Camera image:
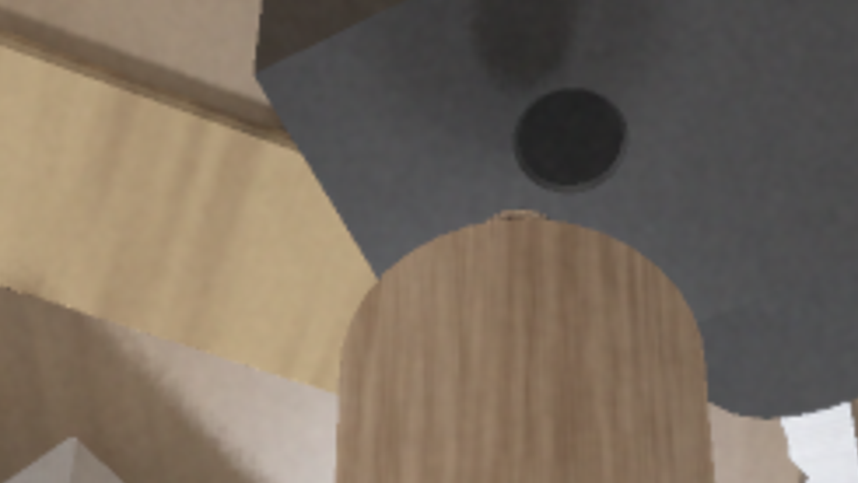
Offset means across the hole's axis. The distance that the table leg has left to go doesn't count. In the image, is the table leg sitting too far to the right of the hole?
No
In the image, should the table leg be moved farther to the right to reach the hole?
Yes
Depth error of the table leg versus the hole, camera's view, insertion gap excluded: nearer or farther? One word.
farther
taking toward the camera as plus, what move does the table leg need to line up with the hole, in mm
+3.4 mm
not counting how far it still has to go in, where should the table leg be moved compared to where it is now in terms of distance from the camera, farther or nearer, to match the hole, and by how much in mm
nearer, 3.4 mm
